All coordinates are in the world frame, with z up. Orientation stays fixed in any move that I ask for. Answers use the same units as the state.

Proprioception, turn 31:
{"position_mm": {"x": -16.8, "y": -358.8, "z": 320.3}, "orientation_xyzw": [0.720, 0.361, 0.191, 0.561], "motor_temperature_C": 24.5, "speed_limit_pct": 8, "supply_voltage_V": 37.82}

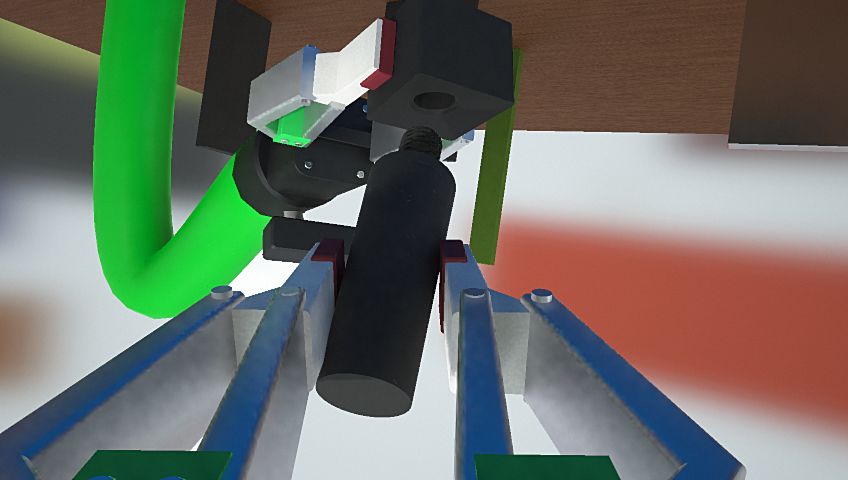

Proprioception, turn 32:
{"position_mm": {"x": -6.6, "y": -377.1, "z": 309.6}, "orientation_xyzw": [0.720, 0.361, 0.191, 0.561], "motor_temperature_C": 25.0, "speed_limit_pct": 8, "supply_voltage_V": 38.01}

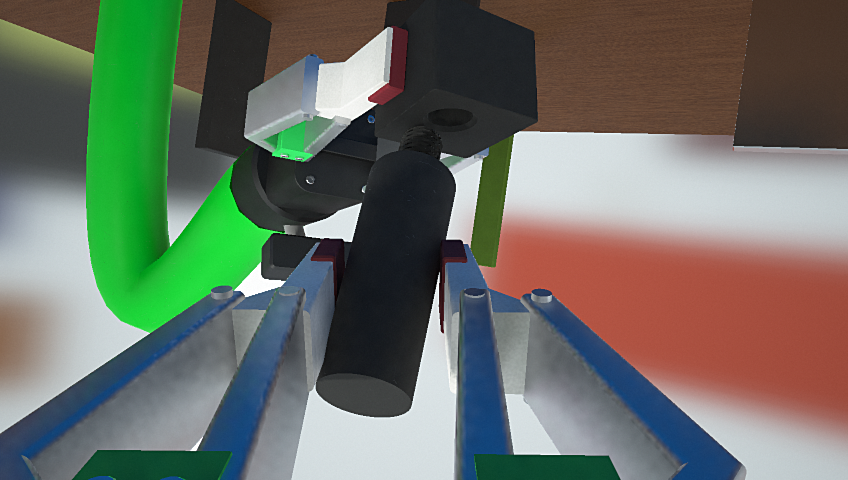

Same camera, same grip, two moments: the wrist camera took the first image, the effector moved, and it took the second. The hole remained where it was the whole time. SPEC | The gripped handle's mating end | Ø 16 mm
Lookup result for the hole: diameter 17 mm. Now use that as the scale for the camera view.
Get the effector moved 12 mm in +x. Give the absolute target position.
{"x": 5.4, "y": -377.1, "z": 309.6}
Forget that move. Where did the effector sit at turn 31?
{"x": -16.8, "y": -358.8, "z": 320.3}
